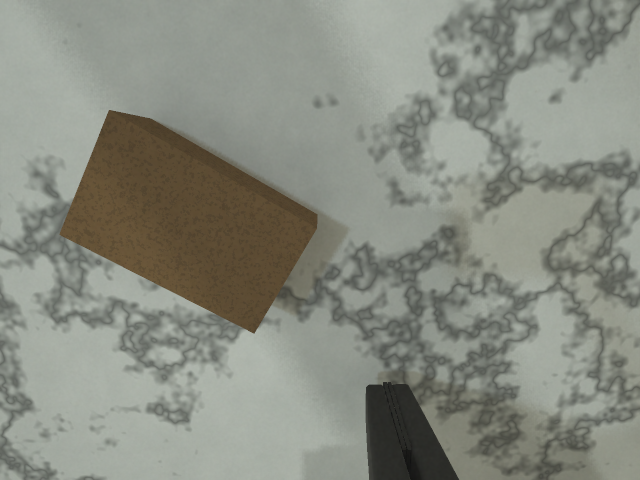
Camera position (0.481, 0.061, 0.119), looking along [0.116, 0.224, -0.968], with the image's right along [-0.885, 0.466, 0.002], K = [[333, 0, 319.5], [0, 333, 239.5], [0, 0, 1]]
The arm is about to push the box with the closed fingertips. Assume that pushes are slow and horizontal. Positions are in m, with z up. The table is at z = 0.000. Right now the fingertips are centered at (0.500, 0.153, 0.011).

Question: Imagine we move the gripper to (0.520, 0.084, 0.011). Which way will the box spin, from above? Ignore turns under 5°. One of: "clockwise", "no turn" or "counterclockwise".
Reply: no turn
